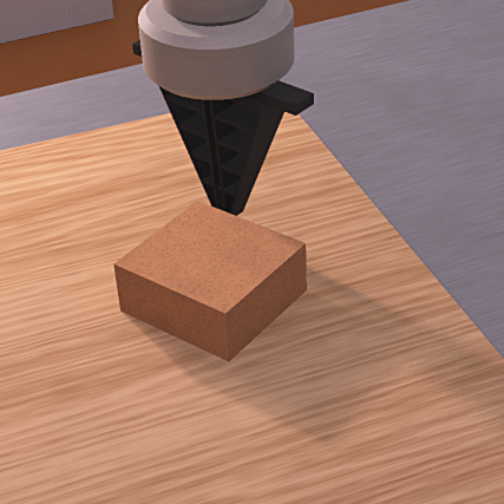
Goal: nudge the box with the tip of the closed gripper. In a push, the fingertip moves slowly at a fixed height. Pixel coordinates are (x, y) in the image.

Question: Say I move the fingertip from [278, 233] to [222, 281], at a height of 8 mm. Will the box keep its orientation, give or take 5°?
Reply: Yes.
